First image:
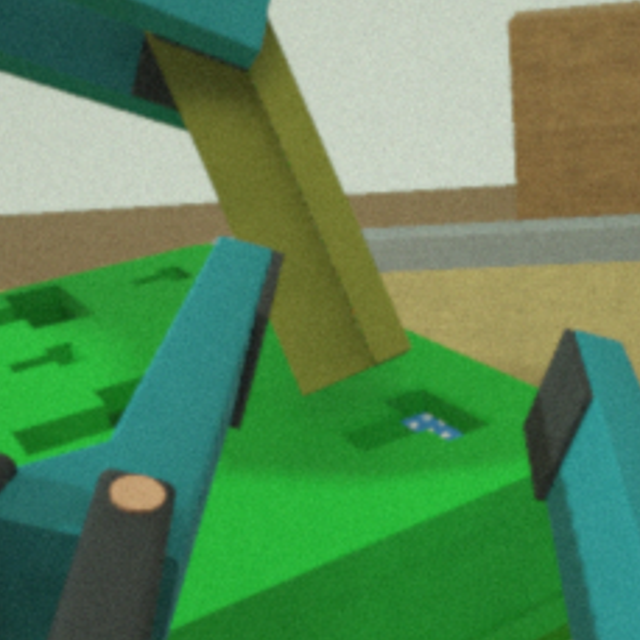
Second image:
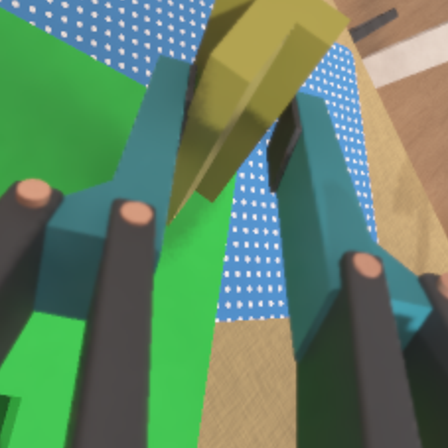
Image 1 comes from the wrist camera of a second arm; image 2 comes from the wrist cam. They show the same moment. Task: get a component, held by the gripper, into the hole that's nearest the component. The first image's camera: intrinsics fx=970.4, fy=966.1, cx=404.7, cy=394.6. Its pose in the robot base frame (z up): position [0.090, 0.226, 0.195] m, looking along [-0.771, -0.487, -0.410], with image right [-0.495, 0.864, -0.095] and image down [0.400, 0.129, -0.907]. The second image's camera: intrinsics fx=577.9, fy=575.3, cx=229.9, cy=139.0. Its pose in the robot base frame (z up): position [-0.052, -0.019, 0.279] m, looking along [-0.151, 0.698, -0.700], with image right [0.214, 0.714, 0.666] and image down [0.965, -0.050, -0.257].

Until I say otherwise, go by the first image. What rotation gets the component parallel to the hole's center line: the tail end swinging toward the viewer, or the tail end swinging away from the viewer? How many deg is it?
24 deg toward
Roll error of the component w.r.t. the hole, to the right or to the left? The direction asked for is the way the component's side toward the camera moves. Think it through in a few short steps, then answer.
Across its tip, its midline runs from [304, 395] to [408, 351]
Matched to the hole, that would run from [307, 393] to [403, 354]
So it's rolled about 24° to the left
Answer: left
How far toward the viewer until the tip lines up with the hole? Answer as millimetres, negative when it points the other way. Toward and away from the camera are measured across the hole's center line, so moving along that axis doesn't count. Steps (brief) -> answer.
The first image: tip at [356, 373], hole at [405, 420]
The second image: tip at [178, 192], hole at [159, 174]
Let g be the gap along the axis, d the offset away from the first image's camera, and s the offset to the right in the first image
s ≈ -9.5 mm
In the first image it looks 11.4 mm out along the axis: 0.9 g + 0.43 d + 0.01 s = 11.4
In the second image it looks 8.7 mm across the axis (down is positive): -0.92 d - 0.39 s = 8.7
Solving: g = 15.4 mm, d = -5.4 mm
Answer: -5.4
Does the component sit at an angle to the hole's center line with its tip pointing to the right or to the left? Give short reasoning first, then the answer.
Tip at [356, 373]
50 mm back along its center line: [265, 162]
If it were straight, that would be at [327, 140]
The difference has a component of 69.9 px to the left
At about 4.86 px/mm, that's 69.9 / 4.86 = 14.4 mm
Its tail end leans asin(14.4 / 50) = 17° that way, so its tip points to the right
Answer: right
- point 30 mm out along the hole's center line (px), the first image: [391, 296]
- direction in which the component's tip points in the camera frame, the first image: [0.40, 0.92, 0.01]
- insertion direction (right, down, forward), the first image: [0.10, 0.91, 0.41]
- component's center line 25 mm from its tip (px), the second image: [189, 171]
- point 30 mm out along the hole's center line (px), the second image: [208, 156]
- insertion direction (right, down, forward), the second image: [-0.67, 0.26, 0.70]
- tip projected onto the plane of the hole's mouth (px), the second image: [154, 200]
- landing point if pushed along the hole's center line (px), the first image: [364, 436]
